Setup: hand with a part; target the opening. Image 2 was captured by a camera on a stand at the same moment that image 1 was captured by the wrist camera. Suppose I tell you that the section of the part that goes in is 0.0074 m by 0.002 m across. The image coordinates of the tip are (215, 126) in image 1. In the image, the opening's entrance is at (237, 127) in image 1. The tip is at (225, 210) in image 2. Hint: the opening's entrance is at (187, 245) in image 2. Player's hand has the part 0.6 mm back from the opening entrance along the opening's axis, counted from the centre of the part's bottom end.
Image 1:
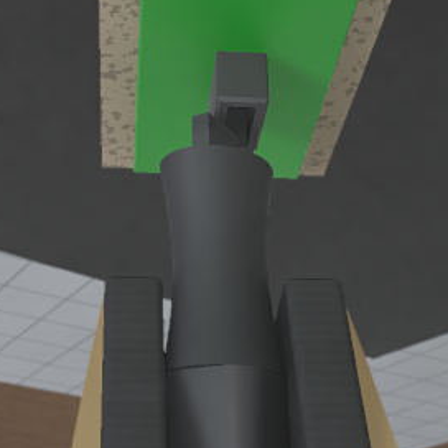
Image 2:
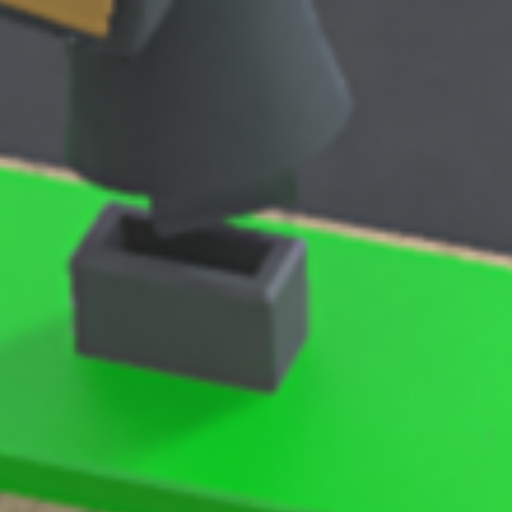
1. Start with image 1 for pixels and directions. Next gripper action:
Tilt the part's rear end 7° toward the viewer, pivoting on its tip. Roll it 31° clockwise, as seen from its rear end. Shift the part 2.5 mm to the right and 1.4 mm away from the viewer. Then guide it straight in.

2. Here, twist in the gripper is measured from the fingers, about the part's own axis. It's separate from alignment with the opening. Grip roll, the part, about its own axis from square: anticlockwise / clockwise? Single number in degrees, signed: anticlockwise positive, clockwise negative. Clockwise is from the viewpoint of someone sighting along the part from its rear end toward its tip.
31
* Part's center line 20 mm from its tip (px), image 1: (222, 307)
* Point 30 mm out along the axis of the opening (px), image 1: (245, 402)
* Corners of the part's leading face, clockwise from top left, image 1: (191, 115), (208, 111), (237, 136), (221, 140)
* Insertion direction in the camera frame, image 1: [0.04, -0.83, 0.55]
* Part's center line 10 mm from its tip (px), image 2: (193, 51)
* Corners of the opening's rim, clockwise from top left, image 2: (120, 212), (276, 243), (255, 278), (98, 247)
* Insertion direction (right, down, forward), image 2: [-0.06, 0.80, 0.59]
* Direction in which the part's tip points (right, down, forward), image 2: [0.06, 0.80, 0.60]
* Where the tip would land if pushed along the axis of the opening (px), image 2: (226, 219)
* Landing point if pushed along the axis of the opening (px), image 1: (215, 121)

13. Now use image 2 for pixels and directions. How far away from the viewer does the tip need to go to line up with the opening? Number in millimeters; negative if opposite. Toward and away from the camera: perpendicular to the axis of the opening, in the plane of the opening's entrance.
-2.0

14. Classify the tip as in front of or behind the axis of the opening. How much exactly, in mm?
2.0 mm behind
